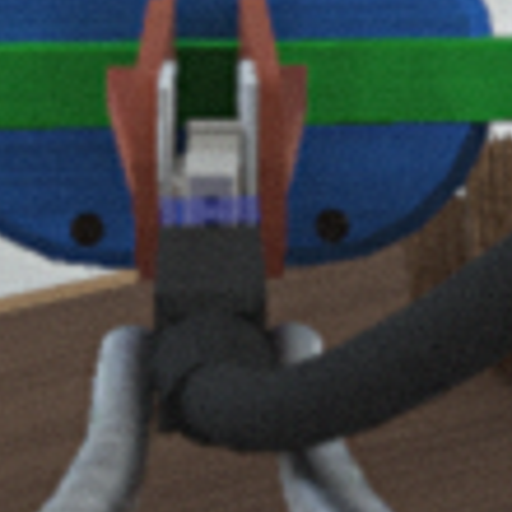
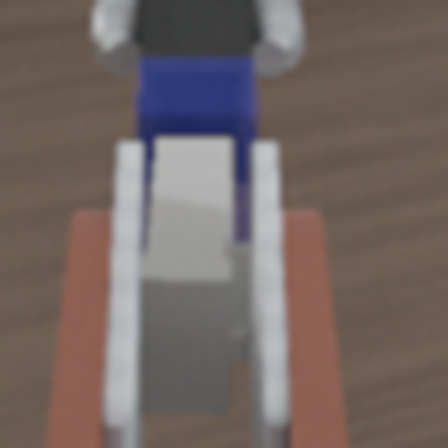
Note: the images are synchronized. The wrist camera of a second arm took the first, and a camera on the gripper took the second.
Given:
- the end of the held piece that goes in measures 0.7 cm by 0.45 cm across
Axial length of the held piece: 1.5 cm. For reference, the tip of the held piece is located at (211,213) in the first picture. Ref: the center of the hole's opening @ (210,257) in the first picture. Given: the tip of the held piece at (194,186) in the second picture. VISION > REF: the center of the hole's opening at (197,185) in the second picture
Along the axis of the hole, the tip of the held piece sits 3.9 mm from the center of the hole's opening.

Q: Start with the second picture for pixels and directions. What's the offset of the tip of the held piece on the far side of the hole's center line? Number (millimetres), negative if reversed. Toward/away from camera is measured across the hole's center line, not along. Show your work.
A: The second picture: tip at (194,186), hole at (197,185)
The first picture: tip at (211,213), hole at (210,257)
Let g be the gap along the axis, d the offset away from the second picture's camera, and s the offset to the right in the second picture
s ≈ -0.2 mm
In the second picture it looks 0.0 mm out along the axis: 0.56 g + 0.83 d = 0.0
In the first picture it looks 3.7 mm out along the axis: 0.32 g - 0.95 d = 3.7
Solving: g = 3.9 mm, d = -2.6 mm
Answer: -2.6
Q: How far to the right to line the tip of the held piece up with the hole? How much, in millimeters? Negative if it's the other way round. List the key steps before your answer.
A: Tip at (194,186), hole at (197,185)
Gap along the axis ≈ 3.9 mm
Pushed straight in, it lands at (194,150)
Its miss has a component of 2.4 px to the left
Scale that way ≈ 15.55 px/mm
Offset = 2.4 / 15.55 = 0.2 mm
Answer: 0.2
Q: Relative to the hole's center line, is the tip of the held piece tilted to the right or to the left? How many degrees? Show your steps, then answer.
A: Tip at (194,186)
10 mm back along its center line: (187,292)
If it were straight, that would be at (194,292)
The difference has a component of 7.0 px to the left
At about 17.58 px/mm, that's 7.0 / 17.58 = 0.4 mm
Its tail end leans asin(0.4 / 10) = 2° that way, so its tip points to the right
Answer: 2° right
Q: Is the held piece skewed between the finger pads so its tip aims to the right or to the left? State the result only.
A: right
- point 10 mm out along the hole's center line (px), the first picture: (209,220)
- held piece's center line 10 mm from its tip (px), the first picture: (215,180)
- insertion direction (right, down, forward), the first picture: [0.02, 0.20, -0.98]
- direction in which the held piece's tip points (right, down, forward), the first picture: [-0.02, 0.20, -0.98]
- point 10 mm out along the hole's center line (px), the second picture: (197,287)
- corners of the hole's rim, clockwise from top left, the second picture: (158,134), (235,134), (235,236), (159,236)
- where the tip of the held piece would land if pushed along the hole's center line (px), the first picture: (211,227)
